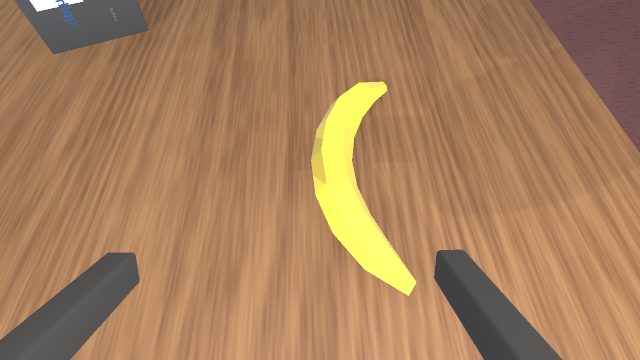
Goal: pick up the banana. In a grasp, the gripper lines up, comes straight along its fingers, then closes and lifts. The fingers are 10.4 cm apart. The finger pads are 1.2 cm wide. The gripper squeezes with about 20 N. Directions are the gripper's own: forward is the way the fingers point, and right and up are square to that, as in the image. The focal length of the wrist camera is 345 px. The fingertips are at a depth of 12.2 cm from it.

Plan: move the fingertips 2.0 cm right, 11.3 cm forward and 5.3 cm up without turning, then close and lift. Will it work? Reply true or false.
false

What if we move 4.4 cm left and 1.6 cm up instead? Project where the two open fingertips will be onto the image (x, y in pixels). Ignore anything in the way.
(1, 226) and (310, 224)
